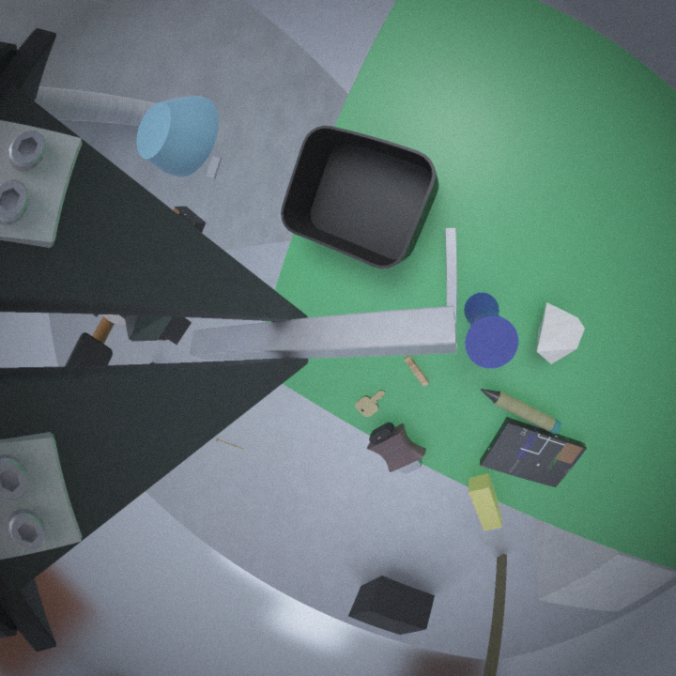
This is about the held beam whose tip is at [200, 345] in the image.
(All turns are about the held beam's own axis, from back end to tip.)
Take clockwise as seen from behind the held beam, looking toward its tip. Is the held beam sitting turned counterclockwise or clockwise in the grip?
clockwise
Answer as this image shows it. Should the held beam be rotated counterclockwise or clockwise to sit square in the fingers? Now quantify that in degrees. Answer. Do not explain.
16.5° counterclockwise
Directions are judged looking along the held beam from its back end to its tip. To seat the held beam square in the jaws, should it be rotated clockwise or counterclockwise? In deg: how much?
16.5° counterclockwise
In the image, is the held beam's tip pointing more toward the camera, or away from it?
away
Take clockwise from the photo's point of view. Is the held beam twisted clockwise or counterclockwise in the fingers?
clockwise
